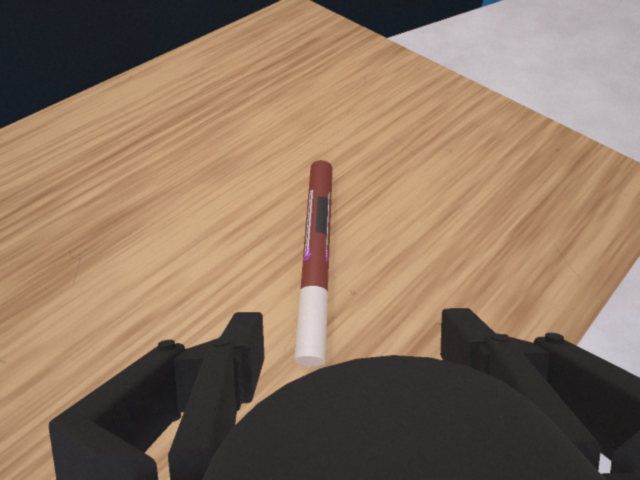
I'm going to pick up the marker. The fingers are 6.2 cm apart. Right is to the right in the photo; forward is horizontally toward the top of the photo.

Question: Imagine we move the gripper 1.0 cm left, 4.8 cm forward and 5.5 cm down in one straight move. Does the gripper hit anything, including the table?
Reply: No
